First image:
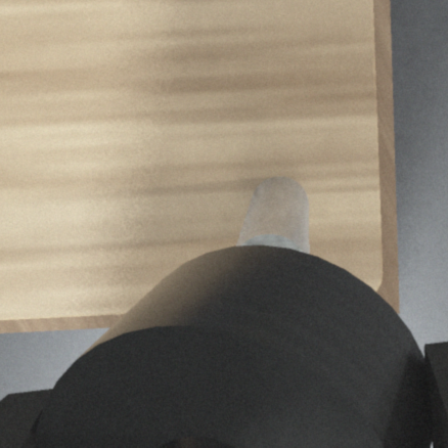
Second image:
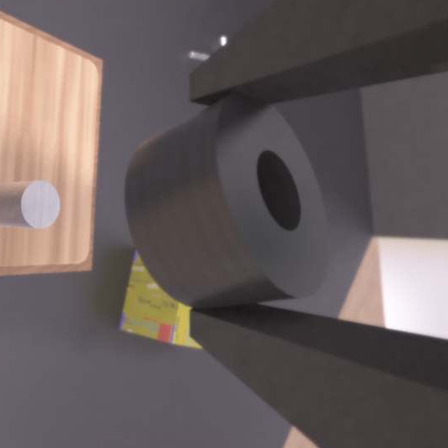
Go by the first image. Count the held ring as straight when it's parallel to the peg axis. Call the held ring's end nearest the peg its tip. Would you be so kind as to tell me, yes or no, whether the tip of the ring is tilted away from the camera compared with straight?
No

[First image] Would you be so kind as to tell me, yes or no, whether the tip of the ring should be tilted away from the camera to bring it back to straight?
Yes

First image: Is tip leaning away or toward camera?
toward

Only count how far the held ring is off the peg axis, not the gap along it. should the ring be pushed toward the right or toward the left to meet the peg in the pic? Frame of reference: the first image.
toward the left

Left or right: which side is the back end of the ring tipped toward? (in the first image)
Left

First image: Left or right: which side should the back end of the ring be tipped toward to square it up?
Right

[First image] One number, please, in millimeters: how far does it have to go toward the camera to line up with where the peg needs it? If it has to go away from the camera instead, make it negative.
-1 mm

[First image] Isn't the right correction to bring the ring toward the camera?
No

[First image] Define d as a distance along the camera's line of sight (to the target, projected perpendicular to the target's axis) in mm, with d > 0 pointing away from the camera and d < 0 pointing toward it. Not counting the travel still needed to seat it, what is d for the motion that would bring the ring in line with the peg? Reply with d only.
1
